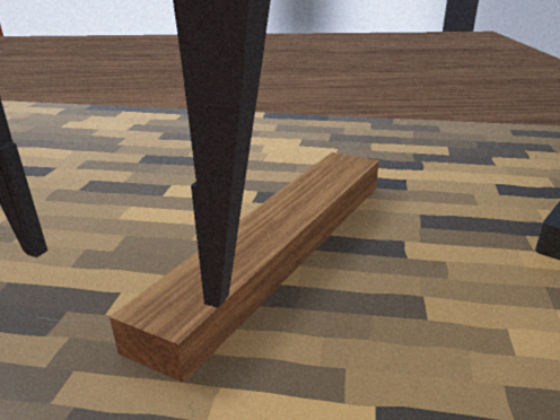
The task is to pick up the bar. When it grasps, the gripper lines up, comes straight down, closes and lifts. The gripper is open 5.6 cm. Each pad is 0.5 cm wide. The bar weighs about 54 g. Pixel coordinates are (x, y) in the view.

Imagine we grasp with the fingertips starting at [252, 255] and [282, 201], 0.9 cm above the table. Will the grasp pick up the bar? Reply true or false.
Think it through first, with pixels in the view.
Way in: a finger hits the bar at [284, 187].
Answer: false
